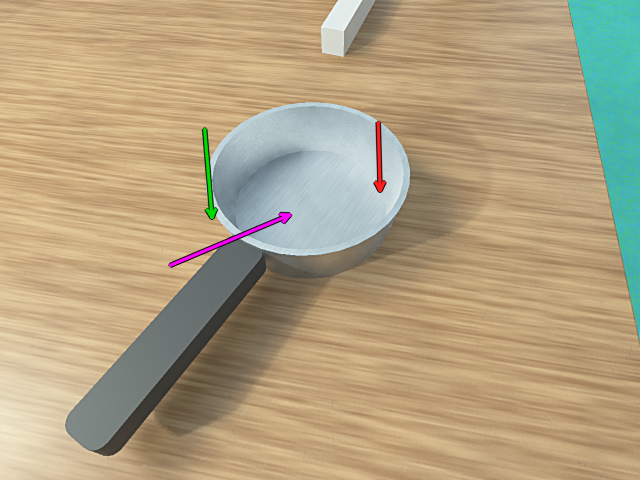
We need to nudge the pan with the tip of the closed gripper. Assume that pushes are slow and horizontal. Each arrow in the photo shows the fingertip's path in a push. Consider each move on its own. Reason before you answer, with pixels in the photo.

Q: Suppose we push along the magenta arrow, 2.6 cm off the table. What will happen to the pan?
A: Center of mass: [299, 207]
Path: [170, 265] to [289, 215]
Looking along the push, its line passes 1.2 cm right of the center of mass.
Pushing on the right turns it counterclockwise.
Answer: It slides, and turns counterclockwise by about 15° (seen from above).

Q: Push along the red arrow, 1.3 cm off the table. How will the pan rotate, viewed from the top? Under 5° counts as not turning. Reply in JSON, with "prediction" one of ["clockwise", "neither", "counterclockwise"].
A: Center of mass: [299, 207]
Path: [378, 122] to [380, 190]
Looking along the push, its line passes 4.7 cm left of the center of mass.
Pushing on the left turns it clockwise.
Answer: {"prediction": "clockwise"}
